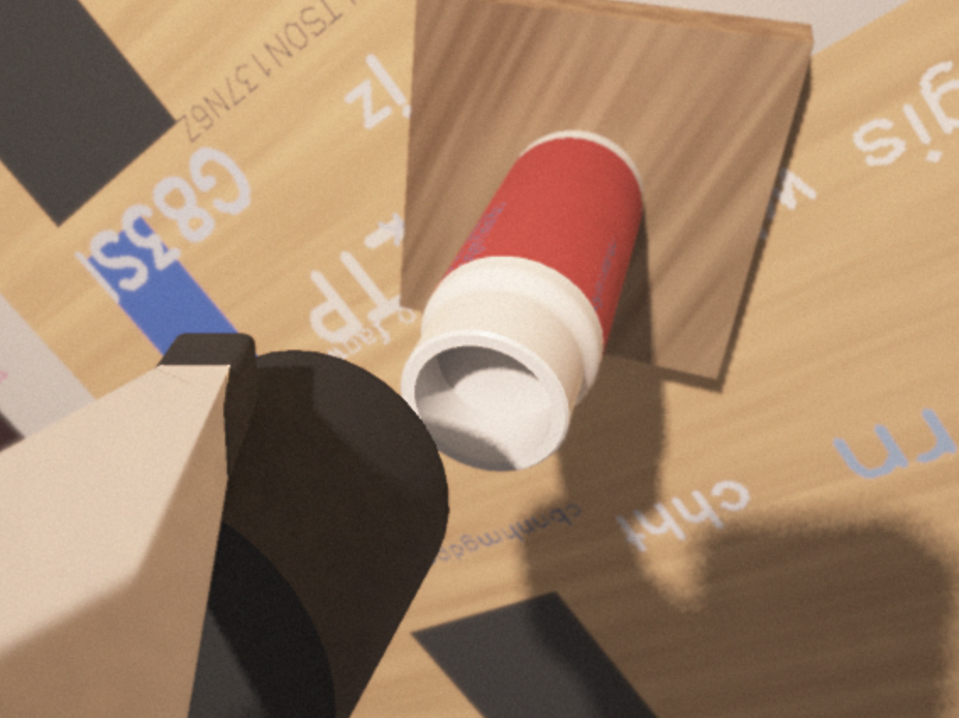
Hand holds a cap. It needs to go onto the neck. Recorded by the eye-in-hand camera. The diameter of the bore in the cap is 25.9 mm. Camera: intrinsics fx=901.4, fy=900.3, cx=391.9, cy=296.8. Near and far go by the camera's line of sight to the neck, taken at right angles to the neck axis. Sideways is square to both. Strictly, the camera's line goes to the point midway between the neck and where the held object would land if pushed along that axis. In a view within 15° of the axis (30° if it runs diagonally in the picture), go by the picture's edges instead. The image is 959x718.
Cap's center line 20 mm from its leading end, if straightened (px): (226, 623)
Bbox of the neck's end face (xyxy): [403, 335, 564, 471]
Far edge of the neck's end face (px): (450, 458)
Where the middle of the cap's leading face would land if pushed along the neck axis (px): (410, 328)
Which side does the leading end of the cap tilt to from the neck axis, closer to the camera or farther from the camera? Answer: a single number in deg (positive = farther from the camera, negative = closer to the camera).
13
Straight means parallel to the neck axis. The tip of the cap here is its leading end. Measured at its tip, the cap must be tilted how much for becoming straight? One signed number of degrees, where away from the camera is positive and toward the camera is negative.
-13°
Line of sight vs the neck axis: 39°
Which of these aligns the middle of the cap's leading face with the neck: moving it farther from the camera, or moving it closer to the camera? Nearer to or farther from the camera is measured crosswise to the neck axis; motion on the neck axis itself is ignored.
Farther
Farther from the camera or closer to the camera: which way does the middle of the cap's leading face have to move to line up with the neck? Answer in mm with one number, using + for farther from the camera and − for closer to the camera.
6.2
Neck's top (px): (481, 405)
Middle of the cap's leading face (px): (315, 481)
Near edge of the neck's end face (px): (515, 347)
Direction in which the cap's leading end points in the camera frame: [0.33, -0.27, 0.90]
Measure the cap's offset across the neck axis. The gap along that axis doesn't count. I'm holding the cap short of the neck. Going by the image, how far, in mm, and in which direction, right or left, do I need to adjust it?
13.7 mm, right
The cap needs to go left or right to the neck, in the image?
Right
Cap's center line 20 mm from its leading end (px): (223, 583)
